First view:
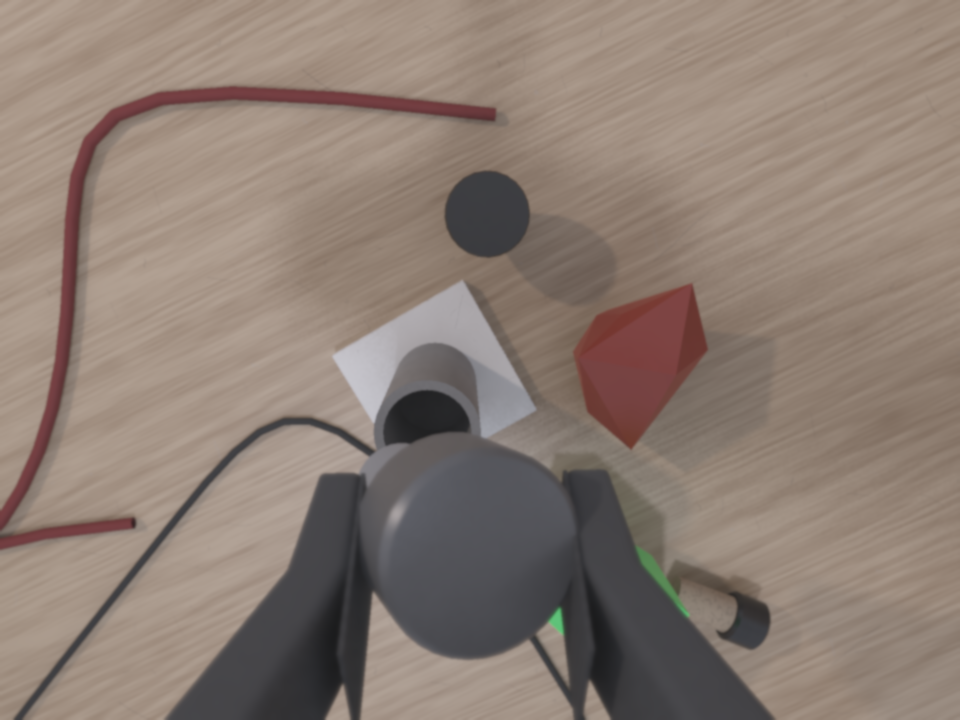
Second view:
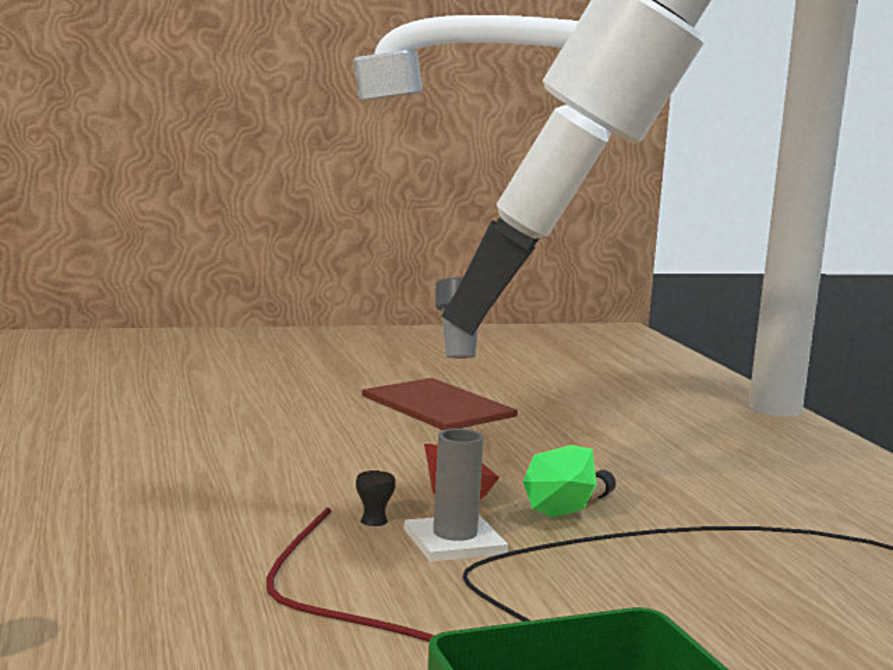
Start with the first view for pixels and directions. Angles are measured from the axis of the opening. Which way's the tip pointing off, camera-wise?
Away from the camera.
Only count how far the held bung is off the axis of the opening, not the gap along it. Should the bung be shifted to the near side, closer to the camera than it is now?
No
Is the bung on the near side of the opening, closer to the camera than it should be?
Yes
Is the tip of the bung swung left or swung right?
It's swung left.
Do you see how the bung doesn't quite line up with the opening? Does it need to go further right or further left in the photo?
It needs to go further right.
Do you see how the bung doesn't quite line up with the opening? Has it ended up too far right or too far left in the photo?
It's ended up too far left.
